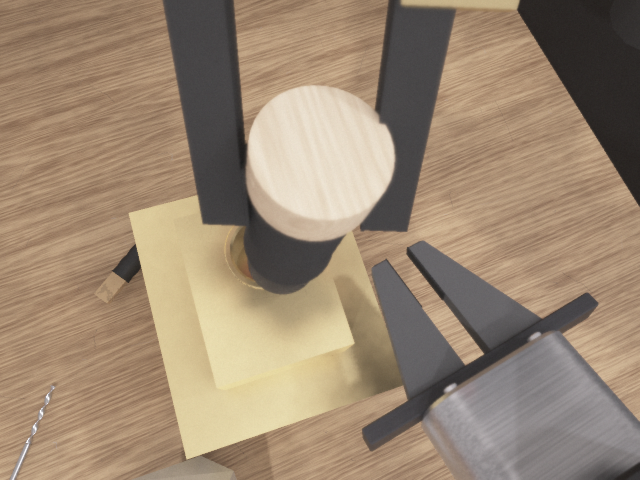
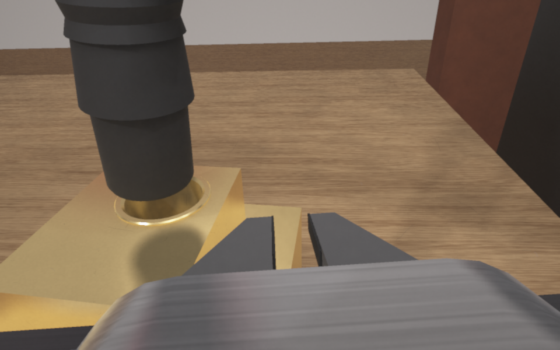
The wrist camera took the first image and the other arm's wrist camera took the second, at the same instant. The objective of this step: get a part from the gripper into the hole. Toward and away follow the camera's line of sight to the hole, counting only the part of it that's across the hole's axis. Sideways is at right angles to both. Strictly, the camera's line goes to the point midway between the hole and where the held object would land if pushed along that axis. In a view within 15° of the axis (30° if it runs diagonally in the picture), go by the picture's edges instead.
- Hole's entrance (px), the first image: (265, 248)
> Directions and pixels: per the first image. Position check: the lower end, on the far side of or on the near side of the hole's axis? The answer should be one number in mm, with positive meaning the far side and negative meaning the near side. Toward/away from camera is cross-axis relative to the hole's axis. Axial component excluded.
-9.1
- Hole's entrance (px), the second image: (163, 194)
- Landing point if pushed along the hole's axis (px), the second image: (160, 212)
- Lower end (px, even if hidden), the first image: (281, 261)
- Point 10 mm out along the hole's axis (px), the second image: (158, 170)
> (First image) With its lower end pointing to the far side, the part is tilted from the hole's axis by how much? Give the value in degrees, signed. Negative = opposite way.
0.0
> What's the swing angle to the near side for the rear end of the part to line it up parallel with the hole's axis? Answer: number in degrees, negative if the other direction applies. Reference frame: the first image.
0.0
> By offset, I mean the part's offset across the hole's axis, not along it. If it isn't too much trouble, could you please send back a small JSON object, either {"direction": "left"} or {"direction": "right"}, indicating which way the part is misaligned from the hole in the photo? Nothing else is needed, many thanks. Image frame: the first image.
{"direction": "right"}
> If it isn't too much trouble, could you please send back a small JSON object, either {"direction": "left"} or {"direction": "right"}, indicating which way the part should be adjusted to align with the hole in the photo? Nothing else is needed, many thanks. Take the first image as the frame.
{"direction": "left"}
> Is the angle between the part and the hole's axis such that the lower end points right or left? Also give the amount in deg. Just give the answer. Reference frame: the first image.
4.8° left
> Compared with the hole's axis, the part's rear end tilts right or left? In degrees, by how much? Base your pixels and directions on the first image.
4.8° right
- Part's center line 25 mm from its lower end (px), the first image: (288, 242)
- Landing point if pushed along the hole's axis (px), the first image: (281, 270)
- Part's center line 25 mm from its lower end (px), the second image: (139, 102)
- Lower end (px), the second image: (151, 177)
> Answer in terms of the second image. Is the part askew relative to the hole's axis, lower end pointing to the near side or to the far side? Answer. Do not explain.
Far side
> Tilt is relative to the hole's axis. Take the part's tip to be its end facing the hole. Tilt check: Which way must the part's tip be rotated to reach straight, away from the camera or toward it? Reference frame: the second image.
The tip must be rotated 3.5° toward the camera.
